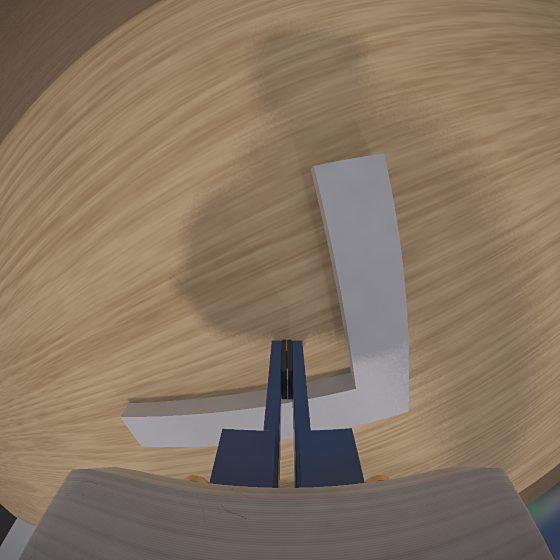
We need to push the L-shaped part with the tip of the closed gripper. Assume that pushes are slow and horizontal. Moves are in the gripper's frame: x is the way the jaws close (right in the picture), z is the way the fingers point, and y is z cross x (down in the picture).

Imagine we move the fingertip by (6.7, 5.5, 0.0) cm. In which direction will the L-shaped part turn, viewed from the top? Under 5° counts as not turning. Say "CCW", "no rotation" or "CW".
CW

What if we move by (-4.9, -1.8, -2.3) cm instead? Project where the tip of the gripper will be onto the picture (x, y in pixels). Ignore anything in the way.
(158, 342)
